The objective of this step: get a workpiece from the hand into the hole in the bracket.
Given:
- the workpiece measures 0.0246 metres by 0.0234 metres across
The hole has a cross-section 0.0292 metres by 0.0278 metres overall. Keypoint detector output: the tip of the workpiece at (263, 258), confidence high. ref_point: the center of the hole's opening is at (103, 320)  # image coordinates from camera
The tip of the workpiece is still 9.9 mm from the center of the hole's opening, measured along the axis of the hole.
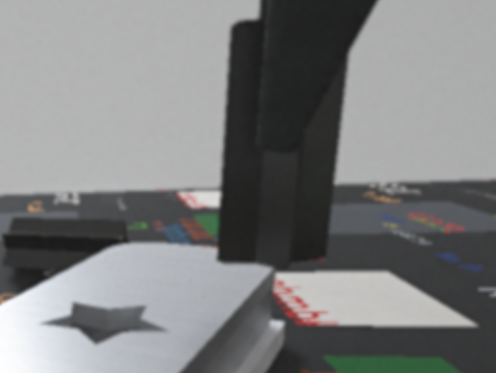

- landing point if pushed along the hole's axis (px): (260, 298)

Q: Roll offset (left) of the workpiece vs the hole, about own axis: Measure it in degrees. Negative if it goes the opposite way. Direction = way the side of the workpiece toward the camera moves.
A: -15

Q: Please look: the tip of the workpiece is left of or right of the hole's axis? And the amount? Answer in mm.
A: 34.4 mm right

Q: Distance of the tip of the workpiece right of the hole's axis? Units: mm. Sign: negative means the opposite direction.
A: +34.4

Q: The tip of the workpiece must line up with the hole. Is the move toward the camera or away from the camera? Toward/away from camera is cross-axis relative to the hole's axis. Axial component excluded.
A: toward
